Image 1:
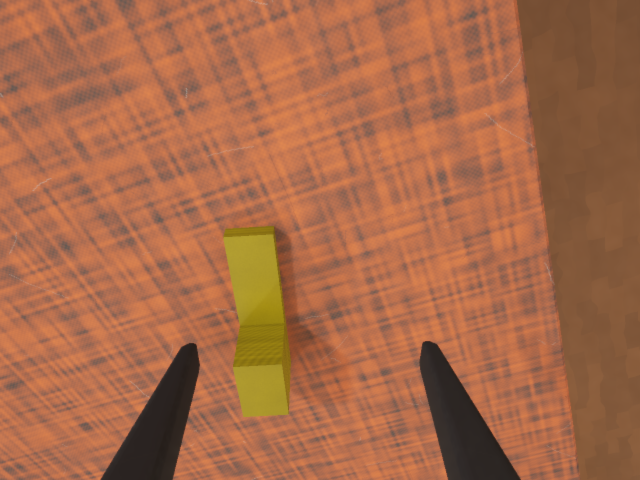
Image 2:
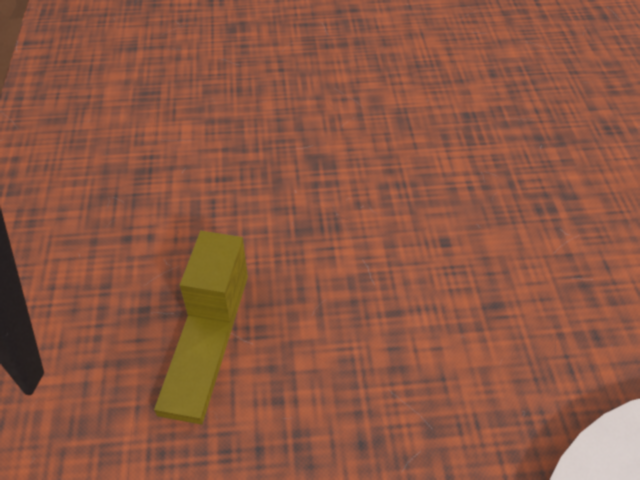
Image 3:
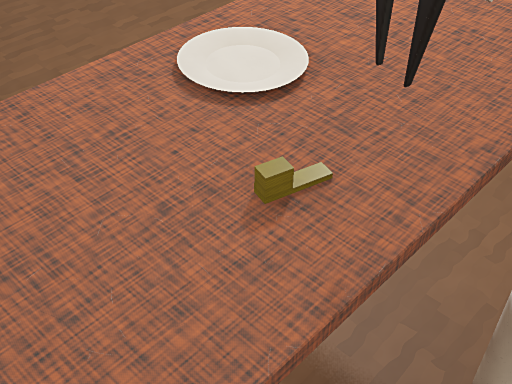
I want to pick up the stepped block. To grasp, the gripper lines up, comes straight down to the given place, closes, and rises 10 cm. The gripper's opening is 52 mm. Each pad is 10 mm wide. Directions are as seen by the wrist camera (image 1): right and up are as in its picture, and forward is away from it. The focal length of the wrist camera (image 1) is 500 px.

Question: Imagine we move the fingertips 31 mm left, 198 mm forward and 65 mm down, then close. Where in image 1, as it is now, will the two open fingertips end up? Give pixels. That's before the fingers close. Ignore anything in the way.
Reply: (225, 385) and (308, 384)

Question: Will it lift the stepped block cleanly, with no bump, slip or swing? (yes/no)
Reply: yes

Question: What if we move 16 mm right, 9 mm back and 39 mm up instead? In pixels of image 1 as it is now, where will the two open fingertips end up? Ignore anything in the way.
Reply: (262, 184) and (503, 183)

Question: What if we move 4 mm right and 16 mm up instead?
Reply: (216, 288) and (438, 286)

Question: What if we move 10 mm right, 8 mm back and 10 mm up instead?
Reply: (234, 317) and (472, 315)

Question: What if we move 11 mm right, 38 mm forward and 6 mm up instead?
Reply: (265, 306) and (432, 305)

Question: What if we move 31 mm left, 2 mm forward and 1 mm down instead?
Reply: (69, 357) and (289, 355)

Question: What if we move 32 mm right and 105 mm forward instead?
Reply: (327, 301) and (444, 300)

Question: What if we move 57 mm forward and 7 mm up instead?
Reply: (238, 296) and (387, 295)
